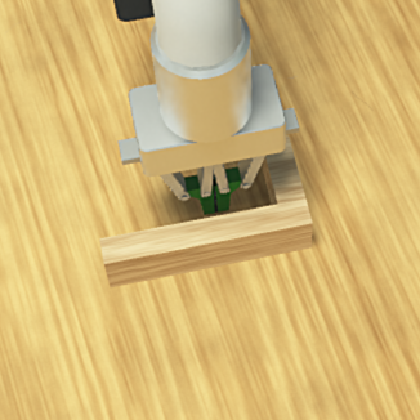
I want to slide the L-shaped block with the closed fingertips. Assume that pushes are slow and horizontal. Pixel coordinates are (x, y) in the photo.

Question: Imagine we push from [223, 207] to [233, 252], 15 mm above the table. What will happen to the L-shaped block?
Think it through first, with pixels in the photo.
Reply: In the photo, it goes mostly down.
The center of mass is at [228, 226].
The push's line passes through the center of mass.
Pushing down, through the center of mass, slides it with almost no turn.
Answer: It slides along with almost no turn.
